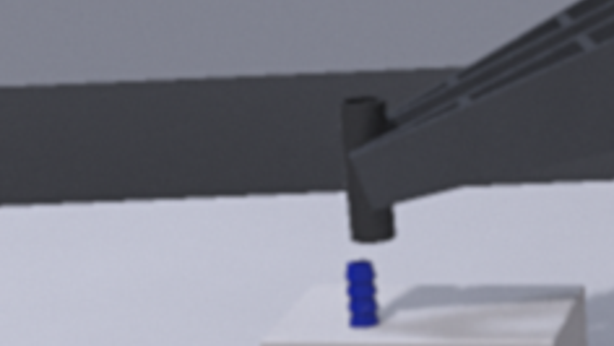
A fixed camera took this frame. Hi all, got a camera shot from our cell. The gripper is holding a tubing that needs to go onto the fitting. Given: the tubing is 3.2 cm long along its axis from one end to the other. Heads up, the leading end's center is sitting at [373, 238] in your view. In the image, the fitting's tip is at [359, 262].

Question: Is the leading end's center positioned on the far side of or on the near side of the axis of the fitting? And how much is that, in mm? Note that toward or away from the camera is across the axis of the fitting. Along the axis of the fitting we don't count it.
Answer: Unclear from this view: somewhere between 4.0 mm to the near side and 6.0 mm to the far side. A closer look or another angle would help.
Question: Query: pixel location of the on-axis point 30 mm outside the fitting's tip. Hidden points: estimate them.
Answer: [348, 132]
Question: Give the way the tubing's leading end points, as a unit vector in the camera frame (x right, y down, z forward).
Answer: [0.05, 0.94, 0.34]
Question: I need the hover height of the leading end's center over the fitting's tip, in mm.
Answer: 5.3 mm
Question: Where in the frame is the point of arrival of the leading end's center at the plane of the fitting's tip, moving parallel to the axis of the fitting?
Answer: [375, 261]
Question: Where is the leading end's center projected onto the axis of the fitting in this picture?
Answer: [357, 240]
